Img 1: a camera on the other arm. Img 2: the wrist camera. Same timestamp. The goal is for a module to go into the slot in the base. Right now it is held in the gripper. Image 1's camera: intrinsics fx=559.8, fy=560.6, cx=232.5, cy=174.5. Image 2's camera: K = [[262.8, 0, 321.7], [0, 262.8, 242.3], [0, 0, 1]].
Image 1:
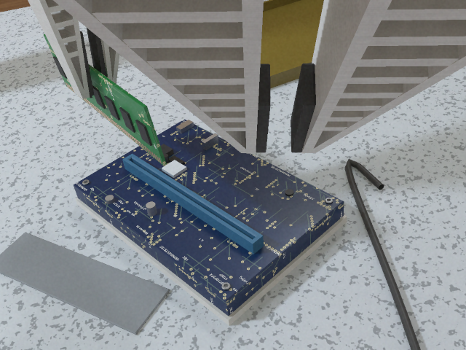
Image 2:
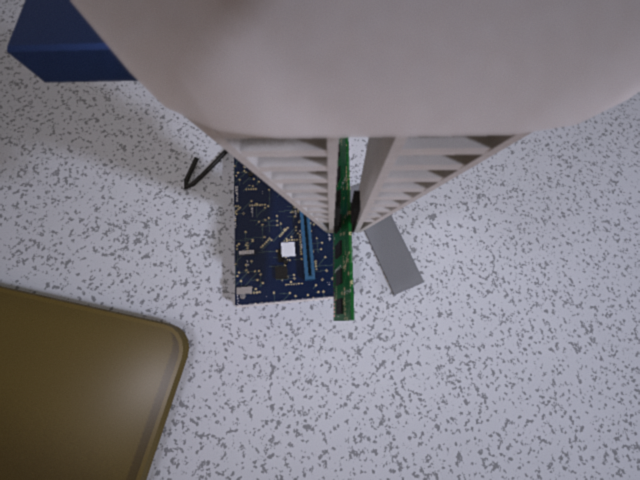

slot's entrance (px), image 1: (185, 193)
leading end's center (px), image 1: (110, 121)
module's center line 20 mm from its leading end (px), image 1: (97, 88)
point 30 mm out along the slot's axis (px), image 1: (176, 147)
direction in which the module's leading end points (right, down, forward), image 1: [0.16, 0.71, 0.68]
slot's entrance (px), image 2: (304, 210)
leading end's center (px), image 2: (333, 232)
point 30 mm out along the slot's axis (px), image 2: (304, 192)
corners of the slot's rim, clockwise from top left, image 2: (298, 155), (301, 155), (311, 272), (308, 272)
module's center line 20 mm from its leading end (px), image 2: (342, 219)
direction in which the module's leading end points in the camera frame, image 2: [-0.18, 0.29, 0.94]
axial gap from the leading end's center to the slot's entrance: 40.2 mm
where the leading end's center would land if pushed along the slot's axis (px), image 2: (327, 249)
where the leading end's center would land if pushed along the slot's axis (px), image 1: (128, 182)
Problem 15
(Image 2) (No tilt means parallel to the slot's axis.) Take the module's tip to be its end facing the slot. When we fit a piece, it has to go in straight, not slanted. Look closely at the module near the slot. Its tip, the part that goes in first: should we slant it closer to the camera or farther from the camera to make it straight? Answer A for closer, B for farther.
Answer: B
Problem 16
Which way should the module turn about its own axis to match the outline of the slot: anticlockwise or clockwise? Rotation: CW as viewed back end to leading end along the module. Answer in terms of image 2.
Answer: anticlockwise
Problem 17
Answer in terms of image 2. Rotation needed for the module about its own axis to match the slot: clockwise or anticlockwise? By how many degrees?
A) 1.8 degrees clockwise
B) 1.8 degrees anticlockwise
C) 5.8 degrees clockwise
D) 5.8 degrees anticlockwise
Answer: D
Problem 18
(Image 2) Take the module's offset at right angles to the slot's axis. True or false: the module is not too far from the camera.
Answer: True
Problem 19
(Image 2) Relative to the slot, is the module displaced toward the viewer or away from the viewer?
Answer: Toward the viewer
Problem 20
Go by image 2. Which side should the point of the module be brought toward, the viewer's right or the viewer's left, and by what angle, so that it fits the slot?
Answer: The viewer's right, 5.8°
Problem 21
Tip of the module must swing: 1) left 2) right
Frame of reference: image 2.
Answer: 2
